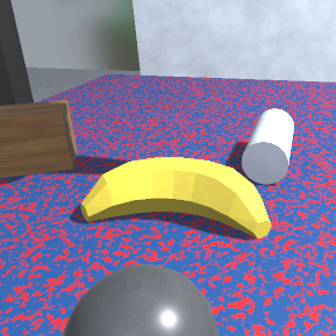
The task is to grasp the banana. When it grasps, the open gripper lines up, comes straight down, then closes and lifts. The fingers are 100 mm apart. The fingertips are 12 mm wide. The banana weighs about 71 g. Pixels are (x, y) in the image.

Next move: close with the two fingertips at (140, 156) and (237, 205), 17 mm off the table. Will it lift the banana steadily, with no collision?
No.
